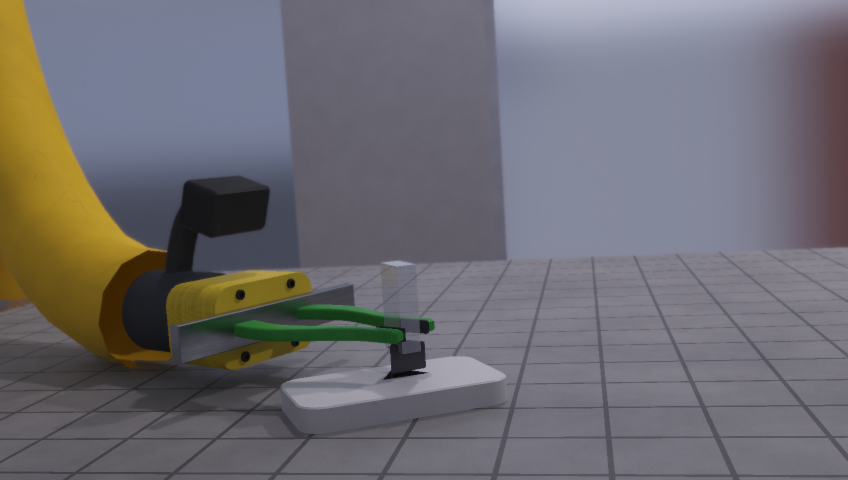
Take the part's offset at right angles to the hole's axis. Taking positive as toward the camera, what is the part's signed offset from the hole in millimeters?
+4 mm
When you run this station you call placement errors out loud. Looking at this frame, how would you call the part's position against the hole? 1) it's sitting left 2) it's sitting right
2
